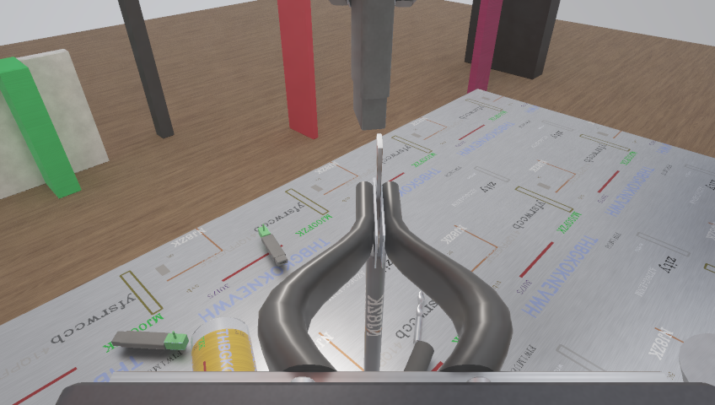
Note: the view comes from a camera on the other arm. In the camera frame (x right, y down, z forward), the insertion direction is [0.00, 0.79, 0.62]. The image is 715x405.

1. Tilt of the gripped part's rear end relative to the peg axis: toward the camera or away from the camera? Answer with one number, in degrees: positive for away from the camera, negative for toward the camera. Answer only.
0
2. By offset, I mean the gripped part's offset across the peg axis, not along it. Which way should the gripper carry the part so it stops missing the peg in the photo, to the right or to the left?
It should carry it to the right.
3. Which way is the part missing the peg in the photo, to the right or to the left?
It's missing it to the left.
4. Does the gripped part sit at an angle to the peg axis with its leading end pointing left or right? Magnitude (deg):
0°
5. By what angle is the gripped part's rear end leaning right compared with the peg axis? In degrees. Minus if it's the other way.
0
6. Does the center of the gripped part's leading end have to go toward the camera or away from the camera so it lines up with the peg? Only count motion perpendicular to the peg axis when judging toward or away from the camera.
Away
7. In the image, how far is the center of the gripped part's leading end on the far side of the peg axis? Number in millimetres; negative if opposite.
-1.7
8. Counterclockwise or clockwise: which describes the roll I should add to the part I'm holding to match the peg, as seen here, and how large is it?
Clockwise, 10°.
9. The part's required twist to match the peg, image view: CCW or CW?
CW
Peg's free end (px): (379, 140)
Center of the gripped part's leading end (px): (368, 118)
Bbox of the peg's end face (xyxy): [376, 133, 382, 148]
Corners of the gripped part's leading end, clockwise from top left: (352, 108), (375, 107), (385, 129), (361, 131)
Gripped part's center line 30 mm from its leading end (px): (371, 1)
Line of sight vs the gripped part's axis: 63°
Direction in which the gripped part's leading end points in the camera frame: [-0.01, 0.79, 0.61]
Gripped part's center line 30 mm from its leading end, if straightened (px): (370, 1)
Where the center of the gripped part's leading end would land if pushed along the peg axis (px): (368, 143)
